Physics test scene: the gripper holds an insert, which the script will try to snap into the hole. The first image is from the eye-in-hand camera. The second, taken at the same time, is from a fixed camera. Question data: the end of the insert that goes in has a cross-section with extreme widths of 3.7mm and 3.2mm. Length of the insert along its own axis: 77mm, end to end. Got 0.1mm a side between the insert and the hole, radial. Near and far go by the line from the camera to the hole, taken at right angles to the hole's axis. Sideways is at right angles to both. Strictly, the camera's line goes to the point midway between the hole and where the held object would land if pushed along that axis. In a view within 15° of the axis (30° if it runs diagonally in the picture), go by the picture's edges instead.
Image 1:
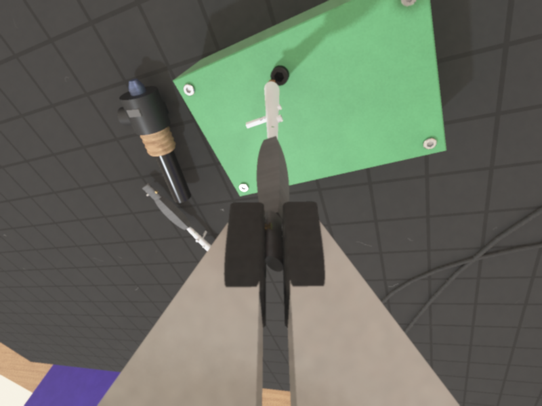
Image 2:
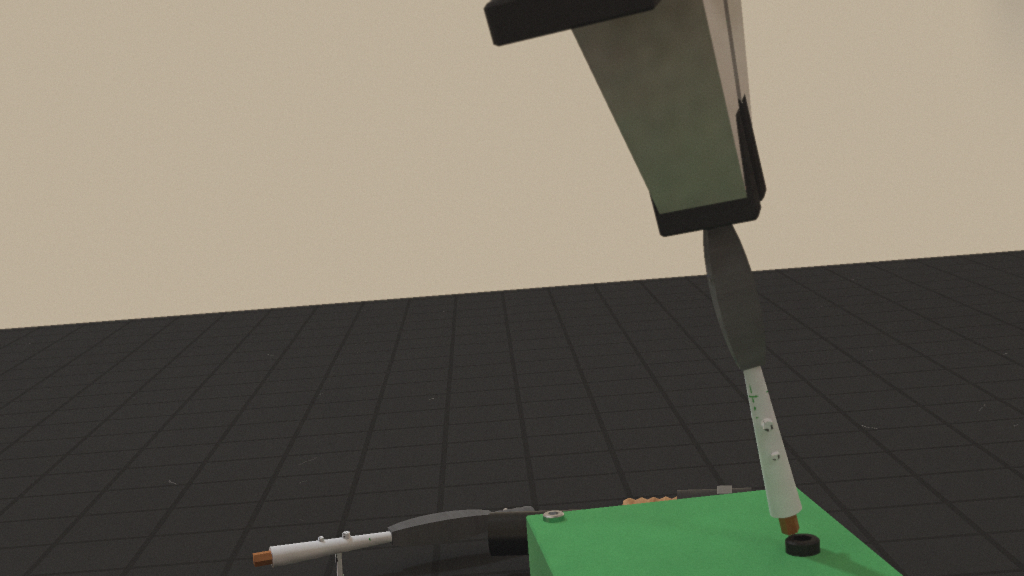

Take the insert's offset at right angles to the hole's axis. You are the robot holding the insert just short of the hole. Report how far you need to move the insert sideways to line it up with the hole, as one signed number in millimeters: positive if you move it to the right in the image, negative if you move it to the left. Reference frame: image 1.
+1.0 mm

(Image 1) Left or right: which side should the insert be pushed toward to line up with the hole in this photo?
right

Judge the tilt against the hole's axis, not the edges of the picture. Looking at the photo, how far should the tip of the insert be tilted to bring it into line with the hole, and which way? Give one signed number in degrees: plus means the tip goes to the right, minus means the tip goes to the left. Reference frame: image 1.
15°

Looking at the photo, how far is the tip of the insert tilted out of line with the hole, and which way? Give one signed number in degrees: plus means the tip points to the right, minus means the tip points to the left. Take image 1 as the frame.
-15°

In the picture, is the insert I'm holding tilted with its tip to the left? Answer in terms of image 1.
Yes

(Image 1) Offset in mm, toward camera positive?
-3.4 mm

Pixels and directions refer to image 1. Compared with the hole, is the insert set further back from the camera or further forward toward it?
Further back
